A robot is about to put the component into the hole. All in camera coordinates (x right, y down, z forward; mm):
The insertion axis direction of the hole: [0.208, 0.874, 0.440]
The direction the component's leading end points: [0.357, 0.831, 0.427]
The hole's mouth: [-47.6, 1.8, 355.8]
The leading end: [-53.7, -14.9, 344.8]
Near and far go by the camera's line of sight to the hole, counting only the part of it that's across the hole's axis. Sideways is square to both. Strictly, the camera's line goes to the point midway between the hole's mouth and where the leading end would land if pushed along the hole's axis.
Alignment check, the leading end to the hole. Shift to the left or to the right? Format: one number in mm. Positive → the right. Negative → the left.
2
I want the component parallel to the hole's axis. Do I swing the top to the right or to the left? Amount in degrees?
9° right
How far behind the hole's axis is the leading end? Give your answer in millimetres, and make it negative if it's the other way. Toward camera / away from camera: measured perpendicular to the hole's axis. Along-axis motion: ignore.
-2
